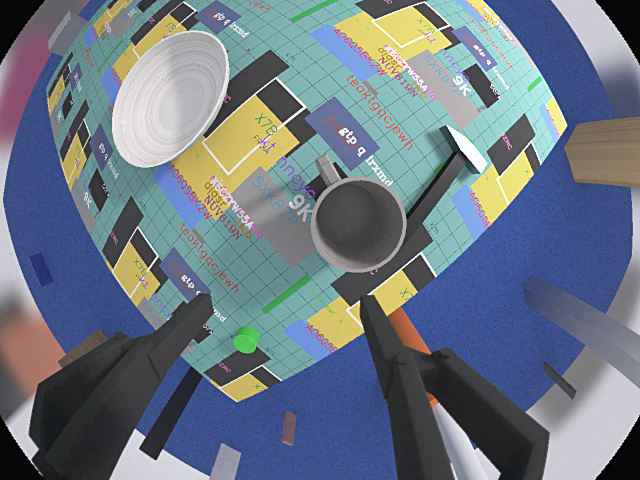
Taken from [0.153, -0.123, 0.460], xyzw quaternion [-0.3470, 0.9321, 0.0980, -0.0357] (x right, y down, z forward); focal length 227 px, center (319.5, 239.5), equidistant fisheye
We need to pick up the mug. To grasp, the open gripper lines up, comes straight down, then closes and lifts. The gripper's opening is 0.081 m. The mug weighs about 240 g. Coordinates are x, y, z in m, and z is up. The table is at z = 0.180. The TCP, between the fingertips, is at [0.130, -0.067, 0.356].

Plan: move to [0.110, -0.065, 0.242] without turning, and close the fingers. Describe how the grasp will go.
A finger hits the mug on the way in.

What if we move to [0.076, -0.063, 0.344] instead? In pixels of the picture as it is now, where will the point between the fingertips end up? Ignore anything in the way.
[350, 348]

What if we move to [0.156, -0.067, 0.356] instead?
[244, 275]

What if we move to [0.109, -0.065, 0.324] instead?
[312, 303]

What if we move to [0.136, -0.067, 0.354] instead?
[274, 298]

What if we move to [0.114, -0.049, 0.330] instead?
[292, 319]

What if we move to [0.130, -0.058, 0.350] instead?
[275, 310]

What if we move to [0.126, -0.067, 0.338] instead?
[292, 296]
